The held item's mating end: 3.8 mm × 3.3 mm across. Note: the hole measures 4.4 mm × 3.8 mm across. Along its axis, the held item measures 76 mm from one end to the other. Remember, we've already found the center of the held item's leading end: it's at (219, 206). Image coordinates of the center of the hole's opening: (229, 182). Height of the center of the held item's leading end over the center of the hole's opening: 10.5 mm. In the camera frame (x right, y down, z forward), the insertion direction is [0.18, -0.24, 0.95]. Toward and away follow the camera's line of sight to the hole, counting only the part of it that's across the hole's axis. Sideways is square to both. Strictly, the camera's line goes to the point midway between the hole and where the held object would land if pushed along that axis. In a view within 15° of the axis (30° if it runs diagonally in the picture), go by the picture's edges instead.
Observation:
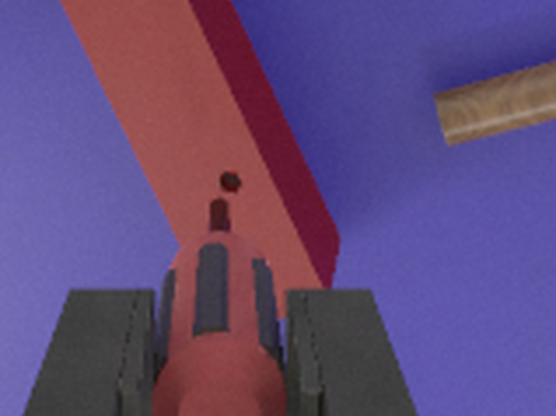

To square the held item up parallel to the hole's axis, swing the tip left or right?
Right
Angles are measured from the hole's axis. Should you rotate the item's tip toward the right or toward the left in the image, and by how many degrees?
Toward the right, 8°
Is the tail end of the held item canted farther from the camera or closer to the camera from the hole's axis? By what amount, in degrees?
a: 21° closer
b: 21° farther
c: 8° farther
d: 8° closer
d
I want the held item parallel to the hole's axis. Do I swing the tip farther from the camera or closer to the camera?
Closer
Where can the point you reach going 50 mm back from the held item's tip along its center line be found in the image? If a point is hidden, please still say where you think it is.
(219, 319)
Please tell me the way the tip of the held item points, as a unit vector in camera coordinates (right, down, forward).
[0.00, -0.18, 0.98]
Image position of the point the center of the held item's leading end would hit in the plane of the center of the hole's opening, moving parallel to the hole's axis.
(230, 186)
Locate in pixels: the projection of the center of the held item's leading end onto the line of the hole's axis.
(219, 202)
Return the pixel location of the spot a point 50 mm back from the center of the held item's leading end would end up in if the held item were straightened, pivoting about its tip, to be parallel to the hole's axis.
(150, 339)
